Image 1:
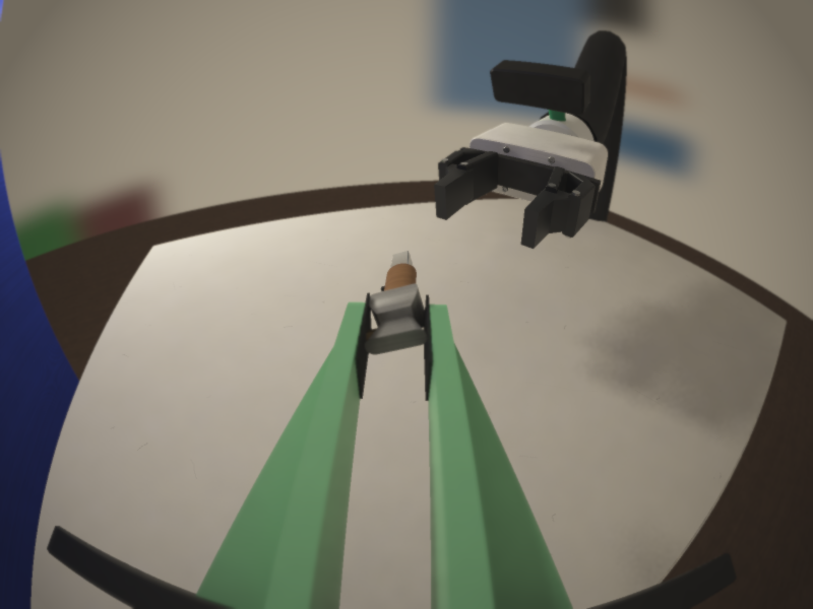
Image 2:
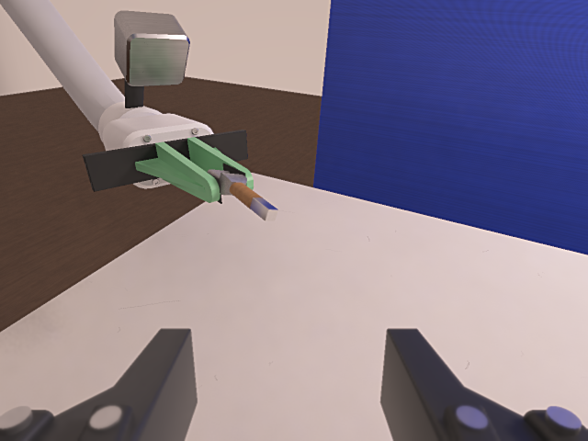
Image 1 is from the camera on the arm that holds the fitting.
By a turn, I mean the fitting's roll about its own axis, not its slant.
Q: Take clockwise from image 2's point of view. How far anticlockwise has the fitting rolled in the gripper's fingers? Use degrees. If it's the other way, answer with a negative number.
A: -17
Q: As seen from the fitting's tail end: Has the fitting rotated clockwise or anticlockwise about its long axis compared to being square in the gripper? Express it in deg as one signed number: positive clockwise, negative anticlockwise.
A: -17
